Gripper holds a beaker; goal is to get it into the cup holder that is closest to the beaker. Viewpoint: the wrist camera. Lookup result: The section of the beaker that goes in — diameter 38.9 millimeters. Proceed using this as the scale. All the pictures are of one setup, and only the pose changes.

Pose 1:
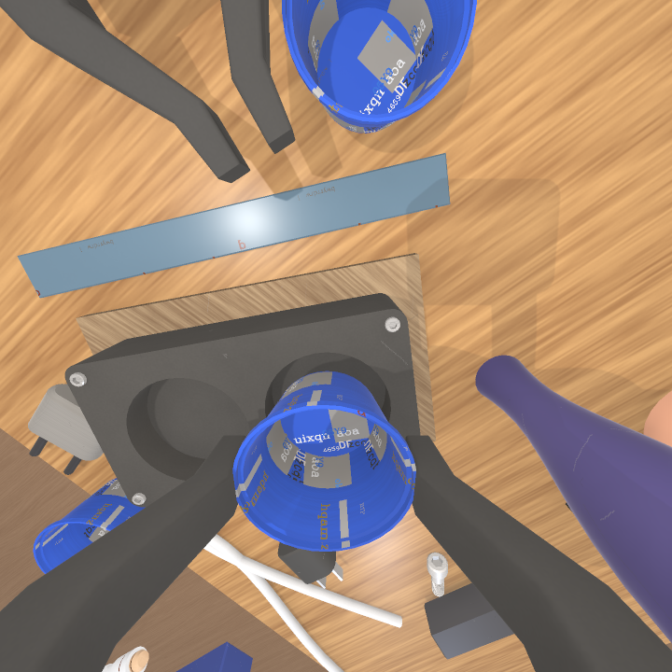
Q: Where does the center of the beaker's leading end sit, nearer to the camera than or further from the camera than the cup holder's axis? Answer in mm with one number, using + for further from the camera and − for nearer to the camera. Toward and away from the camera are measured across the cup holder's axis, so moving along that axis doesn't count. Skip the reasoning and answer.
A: 2.3
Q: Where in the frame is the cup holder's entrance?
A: (327, 411)
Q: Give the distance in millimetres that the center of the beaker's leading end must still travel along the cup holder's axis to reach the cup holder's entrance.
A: 0.2 mm

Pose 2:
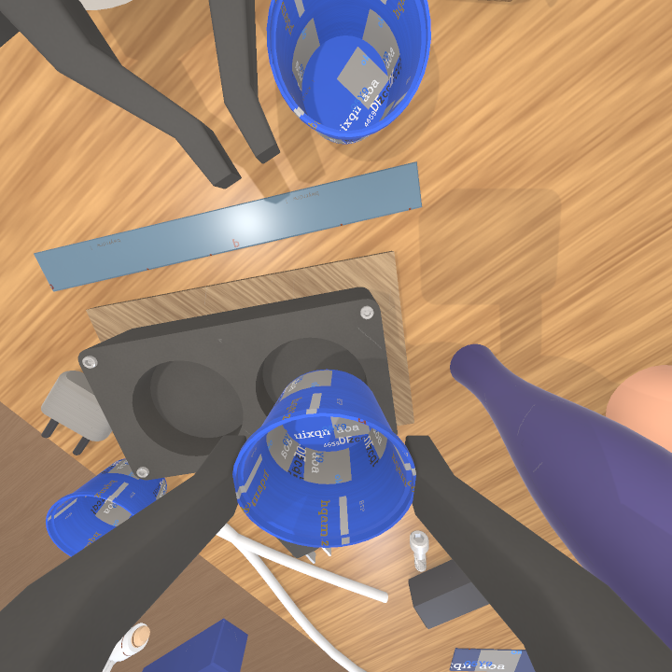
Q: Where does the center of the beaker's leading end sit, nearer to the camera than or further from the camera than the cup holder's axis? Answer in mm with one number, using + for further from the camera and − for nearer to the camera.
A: 0.5
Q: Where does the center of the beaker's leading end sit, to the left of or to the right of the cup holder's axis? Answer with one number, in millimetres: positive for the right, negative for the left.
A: 7.4
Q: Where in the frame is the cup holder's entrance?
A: (311, 390)
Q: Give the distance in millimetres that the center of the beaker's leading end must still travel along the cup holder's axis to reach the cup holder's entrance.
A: 15.6 mm

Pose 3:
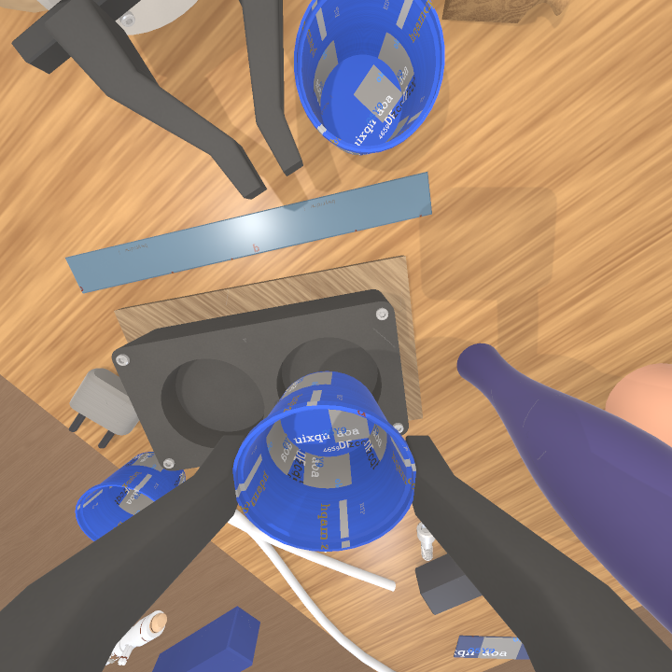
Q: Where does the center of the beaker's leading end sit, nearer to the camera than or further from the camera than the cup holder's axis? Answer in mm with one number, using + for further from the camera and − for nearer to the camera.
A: 0.0
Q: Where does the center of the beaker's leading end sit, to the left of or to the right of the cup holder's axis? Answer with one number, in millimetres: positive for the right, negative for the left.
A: 0.0
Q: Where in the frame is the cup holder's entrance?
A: (329, 386)
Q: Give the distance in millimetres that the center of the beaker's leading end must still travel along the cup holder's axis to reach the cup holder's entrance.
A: 24.0 mm

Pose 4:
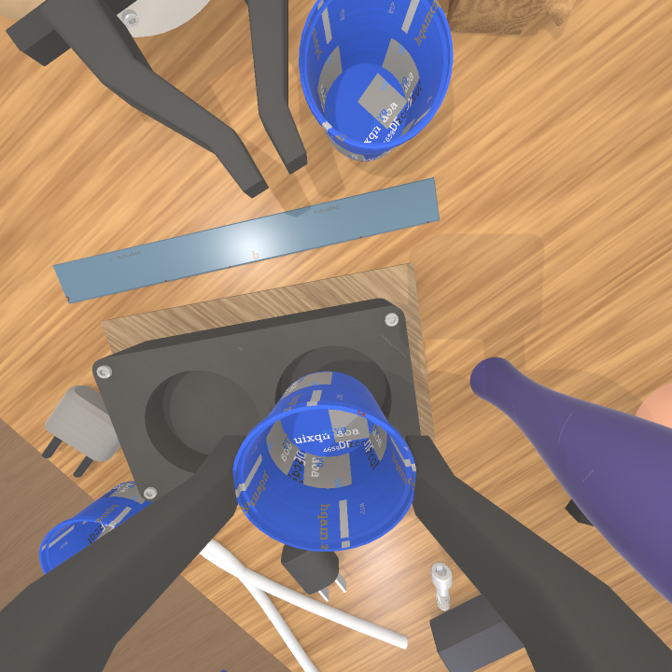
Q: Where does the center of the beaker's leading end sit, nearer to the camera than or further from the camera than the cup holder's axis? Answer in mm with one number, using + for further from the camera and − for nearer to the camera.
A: 1.6
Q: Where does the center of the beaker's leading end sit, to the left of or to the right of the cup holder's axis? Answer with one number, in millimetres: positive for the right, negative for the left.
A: -2.1
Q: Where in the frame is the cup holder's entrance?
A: (333, 402)
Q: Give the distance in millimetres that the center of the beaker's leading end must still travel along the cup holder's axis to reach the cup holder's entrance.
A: 9.2 mm

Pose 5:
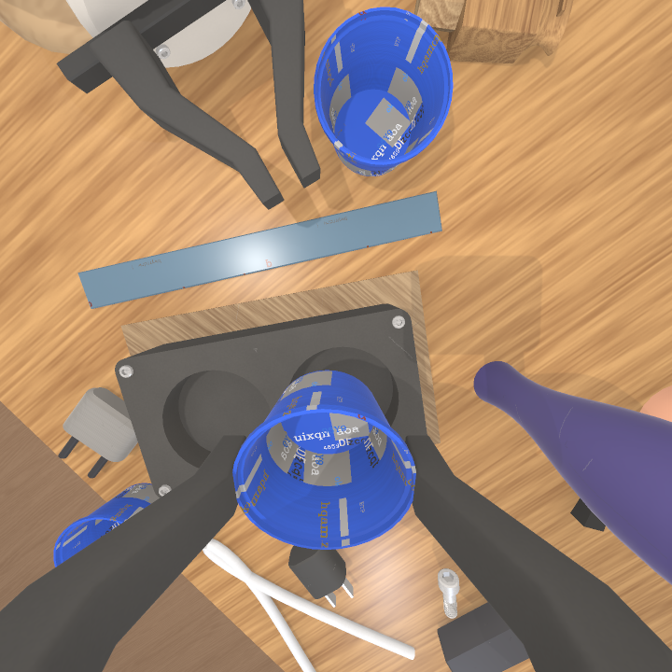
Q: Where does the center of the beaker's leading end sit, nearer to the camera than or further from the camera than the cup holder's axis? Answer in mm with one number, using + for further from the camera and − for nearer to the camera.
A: -0.7
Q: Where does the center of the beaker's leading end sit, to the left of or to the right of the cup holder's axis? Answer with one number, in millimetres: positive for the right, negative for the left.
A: -6.3
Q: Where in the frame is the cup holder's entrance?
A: (342, 401)
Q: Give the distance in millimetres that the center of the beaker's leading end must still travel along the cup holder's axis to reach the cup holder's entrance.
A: 14.6 mm

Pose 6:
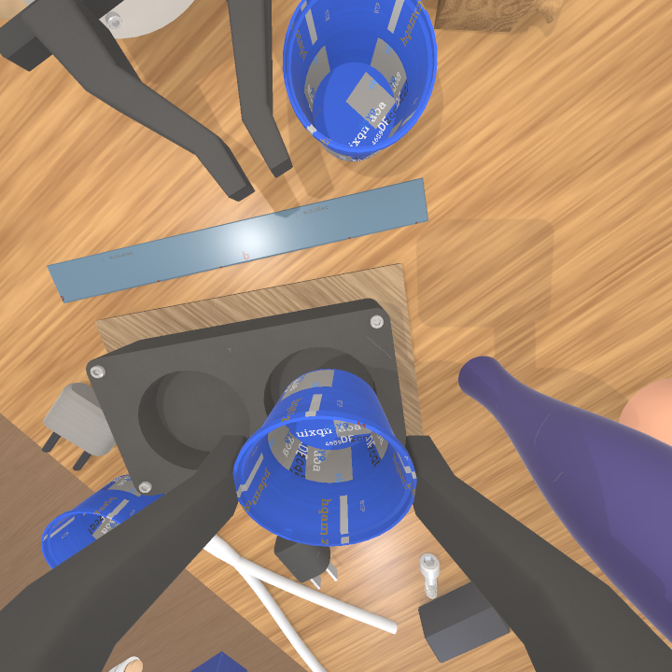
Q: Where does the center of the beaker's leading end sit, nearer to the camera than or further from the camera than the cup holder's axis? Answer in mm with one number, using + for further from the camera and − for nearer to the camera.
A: -2.3
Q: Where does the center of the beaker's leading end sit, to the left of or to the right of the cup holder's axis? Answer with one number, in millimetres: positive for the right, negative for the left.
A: 4.0
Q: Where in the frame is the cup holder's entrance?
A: (320, 401)
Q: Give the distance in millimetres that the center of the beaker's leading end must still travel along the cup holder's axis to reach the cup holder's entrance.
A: 12.7 mm
